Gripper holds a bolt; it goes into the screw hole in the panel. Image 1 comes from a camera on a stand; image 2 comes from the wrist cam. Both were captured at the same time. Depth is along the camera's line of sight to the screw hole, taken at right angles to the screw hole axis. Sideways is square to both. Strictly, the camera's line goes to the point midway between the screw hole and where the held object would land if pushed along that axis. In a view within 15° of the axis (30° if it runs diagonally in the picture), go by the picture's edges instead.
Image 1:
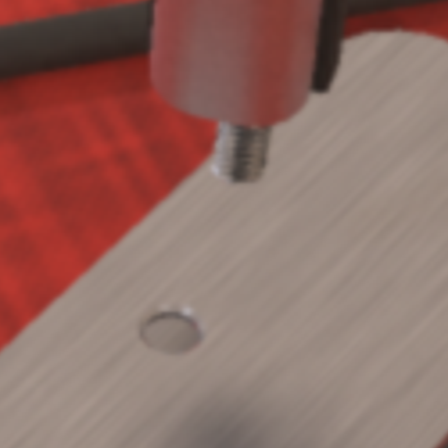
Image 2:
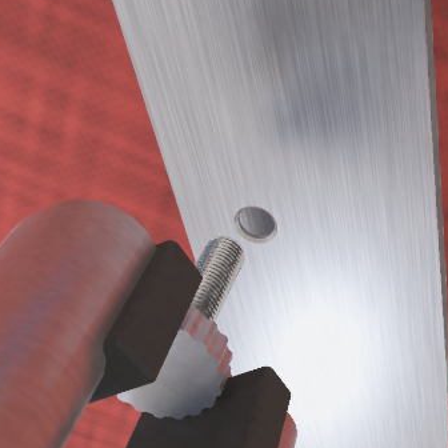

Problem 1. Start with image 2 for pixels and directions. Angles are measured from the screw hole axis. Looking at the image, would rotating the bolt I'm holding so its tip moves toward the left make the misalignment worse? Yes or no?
No
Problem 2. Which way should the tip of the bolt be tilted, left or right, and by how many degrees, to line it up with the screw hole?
Left, 2 degrees
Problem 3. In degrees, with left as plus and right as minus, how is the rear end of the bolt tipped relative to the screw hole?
+2°
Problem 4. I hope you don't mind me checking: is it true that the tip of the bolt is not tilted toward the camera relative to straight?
Yes
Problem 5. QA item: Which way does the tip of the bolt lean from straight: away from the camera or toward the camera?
The tip leans 5° away from the camera.
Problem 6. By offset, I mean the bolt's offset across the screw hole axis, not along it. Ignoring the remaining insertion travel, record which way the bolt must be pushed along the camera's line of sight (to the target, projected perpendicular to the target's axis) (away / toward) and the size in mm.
Away, 7.6 mm
